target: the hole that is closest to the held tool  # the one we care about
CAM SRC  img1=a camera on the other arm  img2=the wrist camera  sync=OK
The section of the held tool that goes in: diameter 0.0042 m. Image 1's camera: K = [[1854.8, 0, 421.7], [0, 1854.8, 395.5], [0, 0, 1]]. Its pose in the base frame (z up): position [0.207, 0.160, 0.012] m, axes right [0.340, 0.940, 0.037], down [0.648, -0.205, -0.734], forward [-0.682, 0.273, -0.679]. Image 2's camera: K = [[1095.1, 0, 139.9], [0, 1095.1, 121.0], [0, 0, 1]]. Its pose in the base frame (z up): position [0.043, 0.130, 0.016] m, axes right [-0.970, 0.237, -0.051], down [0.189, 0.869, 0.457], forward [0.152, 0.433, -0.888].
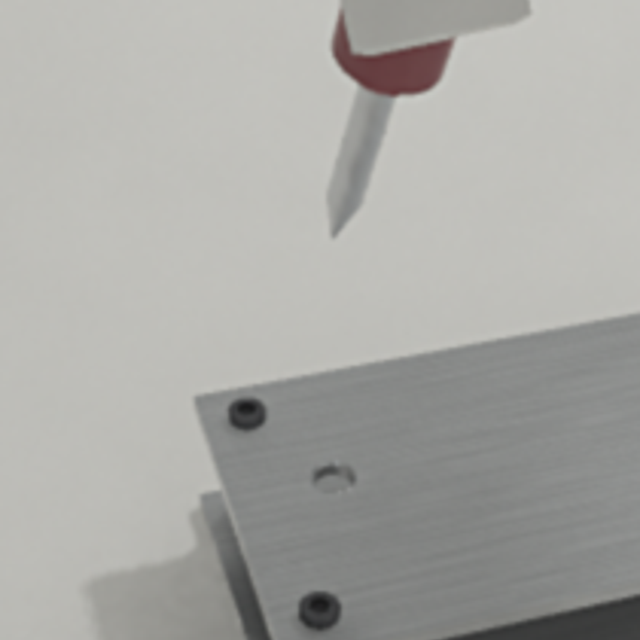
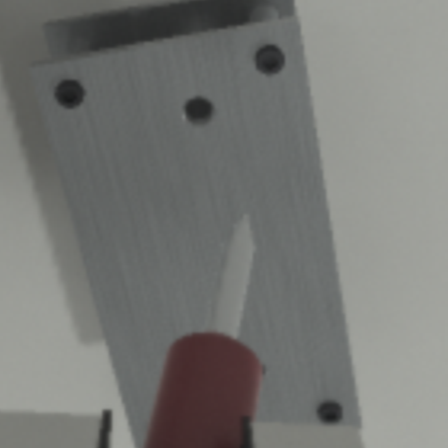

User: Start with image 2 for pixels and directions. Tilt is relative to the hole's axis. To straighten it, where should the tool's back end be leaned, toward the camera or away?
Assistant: It should be leaned toward the camera.
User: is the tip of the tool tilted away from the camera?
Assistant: no
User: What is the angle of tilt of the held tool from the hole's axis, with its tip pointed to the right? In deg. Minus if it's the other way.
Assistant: +10
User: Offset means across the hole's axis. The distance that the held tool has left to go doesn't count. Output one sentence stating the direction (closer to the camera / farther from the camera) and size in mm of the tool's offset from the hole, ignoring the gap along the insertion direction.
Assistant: The tool is 0.7 mm farther from the camera.
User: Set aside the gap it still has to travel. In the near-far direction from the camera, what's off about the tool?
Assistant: It's too far from the camera.
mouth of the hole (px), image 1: (333, 477)
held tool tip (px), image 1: (332, 236)
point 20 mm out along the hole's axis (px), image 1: (333, 350)
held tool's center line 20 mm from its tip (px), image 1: (373, 103)
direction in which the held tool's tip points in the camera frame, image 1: [-0.24, 0.61, 0.76]
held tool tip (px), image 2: (245, 215)
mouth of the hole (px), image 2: (198, 111)
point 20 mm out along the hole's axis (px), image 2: (198, 173)
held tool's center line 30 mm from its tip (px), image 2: (209, 388)
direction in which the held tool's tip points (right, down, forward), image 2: [0.21, -0.61, 0.77]
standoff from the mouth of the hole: 3.08 cm
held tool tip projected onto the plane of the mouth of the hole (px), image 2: (238, 114)
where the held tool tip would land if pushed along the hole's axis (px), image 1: (331, 439)
